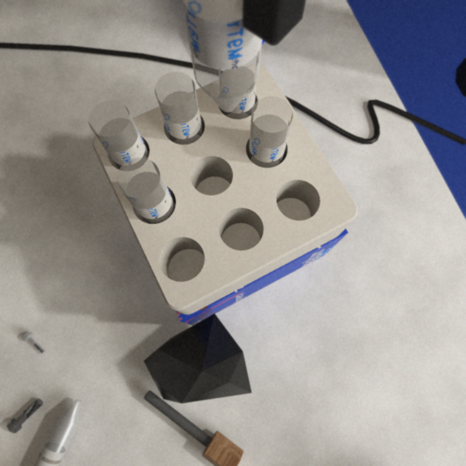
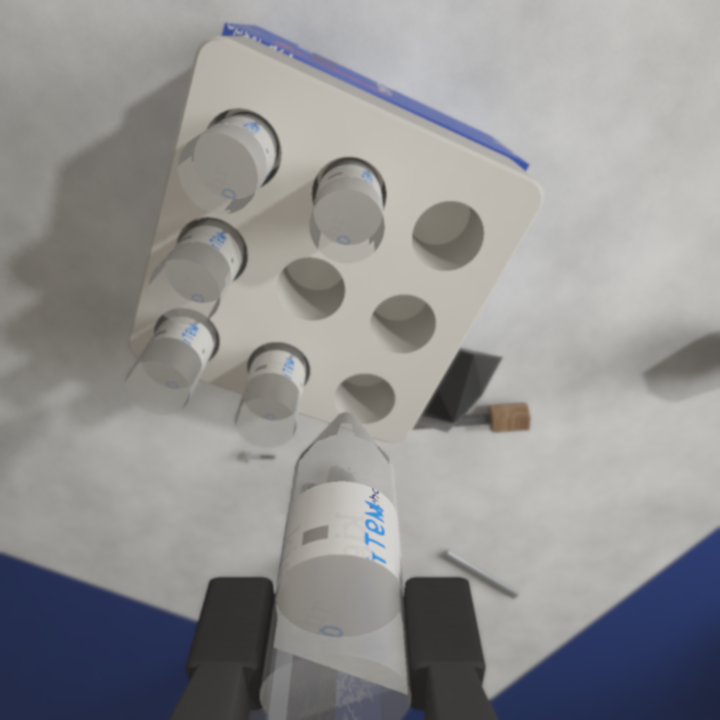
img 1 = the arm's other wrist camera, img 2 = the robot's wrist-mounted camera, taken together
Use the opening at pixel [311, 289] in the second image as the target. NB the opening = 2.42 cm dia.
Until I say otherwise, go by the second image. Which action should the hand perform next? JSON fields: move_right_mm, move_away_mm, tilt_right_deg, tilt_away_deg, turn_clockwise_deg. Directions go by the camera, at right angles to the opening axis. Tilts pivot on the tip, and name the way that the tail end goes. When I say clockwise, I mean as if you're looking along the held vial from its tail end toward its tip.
{"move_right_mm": -13.8, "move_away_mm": 2.3, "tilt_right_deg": 0, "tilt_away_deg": 0, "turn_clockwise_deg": 0}
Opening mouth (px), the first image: [211, 175]
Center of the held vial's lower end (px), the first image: [228, 106]
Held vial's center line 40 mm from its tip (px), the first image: [224, 10]
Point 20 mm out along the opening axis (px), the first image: [209, 158]
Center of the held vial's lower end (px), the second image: [346, 421]
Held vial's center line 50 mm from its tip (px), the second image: [338, 619]
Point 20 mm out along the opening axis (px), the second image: [306, 314]
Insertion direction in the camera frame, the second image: [0.00, -0.50, 0.86]
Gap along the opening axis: 77 mm
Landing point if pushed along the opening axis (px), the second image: [350, 288]
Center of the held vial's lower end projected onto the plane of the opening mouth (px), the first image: [231, 189]

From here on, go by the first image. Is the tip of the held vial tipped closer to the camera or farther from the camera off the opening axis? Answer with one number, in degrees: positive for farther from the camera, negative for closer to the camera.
0
